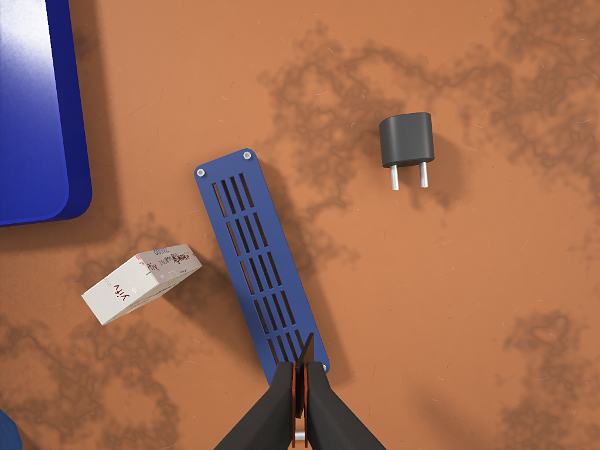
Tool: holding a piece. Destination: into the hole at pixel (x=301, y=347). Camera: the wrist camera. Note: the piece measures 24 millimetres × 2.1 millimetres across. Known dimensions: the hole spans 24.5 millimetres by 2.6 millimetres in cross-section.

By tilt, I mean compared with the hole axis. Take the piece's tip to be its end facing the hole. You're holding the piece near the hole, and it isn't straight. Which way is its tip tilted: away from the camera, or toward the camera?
toward
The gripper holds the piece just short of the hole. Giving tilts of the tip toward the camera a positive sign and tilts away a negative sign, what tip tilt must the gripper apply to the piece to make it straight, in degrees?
-6°
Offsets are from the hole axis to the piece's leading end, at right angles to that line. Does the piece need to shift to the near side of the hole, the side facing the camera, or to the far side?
far
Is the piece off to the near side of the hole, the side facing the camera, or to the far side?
near
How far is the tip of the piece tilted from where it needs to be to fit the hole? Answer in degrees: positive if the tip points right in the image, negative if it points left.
+11°
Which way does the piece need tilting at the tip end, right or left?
Left
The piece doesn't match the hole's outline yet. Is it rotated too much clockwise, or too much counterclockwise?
It's rotated too much clockwise.
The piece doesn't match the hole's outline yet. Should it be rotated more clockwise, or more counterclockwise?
It should be rotated more counterclockwise.
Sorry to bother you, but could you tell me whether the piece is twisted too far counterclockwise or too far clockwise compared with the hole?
Clockwise
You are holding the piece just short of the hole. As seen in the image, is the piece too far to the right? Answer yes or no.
Yes
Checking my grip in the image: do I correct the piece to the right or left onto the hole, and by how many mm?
Left, 6.5 mm
